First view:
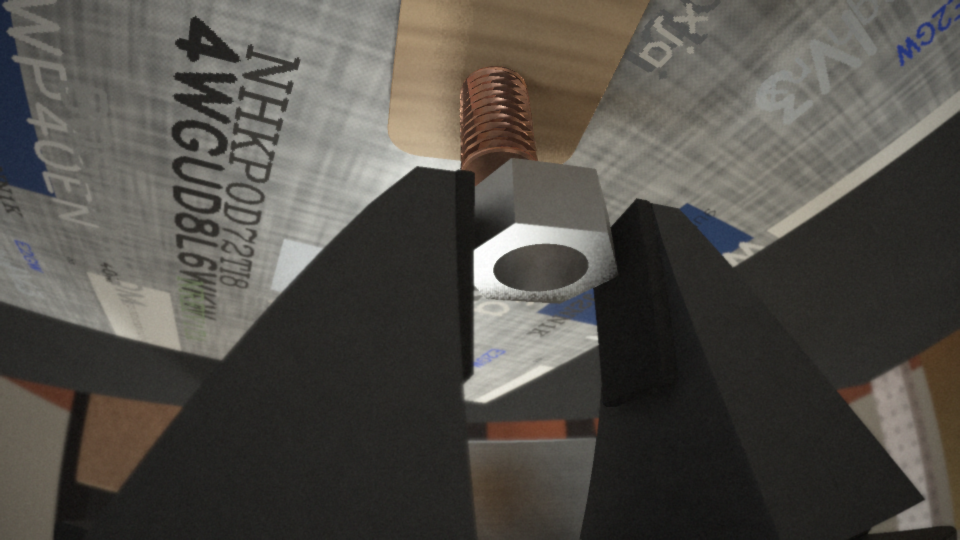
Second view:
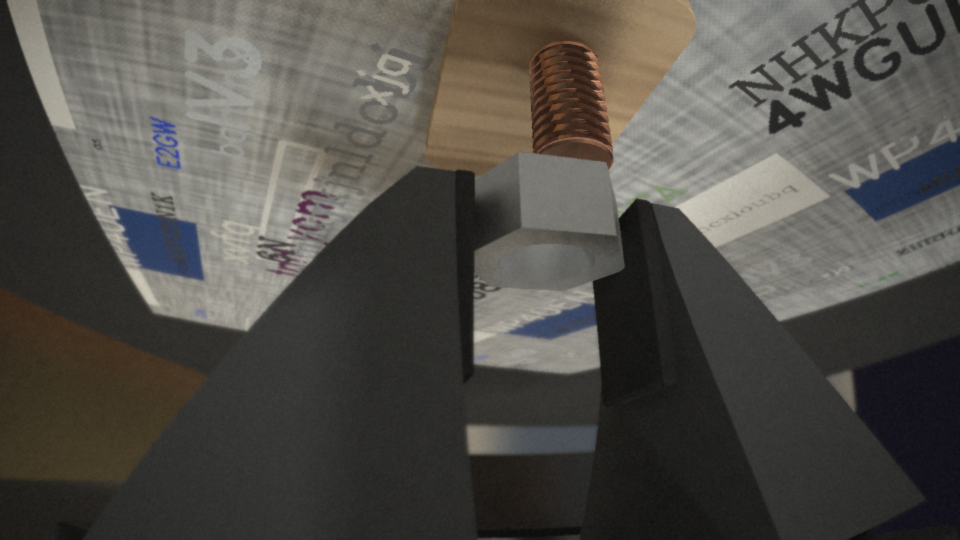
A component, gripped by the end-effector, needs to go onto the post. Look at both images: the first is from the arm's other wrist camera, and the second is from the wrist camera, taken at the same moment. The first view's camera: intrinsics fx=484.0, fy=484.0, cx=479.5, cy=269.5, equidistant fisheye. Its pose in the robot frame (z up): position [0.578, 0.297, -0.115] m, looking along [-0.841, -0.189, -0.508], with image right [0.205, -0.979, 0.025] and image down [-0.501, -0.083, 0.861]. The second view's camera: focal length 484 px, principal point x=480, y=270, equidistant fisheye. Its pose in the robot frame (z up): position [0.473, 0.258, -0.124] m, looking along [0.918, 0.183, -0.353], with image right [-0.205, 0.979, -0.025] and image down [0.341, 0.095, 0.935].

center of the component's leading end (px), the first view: x=535, y=206
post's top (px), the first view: x=500, y=177
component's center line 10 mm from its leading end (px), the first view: x=540, y=268
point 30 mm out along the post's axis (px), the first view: x=512, y=376
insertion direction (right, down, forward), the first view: [-0.03, -0.86, 0.51]
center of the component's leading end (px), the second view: x=542, y=194
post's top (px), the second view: x=573, y=164
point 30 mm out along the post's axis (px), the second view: x=584, y=378
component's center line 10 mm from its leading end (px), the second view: x=546, y=262
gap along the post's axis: 5.3 mm
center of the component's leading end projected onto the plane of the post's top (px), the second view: x=540, y=162
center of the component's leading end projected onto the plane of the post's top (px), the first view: x=532, y=178
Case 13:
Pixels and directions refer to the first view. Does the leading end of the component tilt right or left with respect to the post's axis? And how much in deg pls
1° right
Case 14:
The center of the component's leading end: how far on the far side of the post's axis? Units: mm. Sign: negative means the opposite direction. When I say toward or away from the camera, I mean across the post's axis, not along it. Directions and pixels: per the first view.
0.8
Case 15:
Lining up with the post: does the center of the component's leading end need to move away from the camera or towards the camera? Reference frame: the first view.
towards
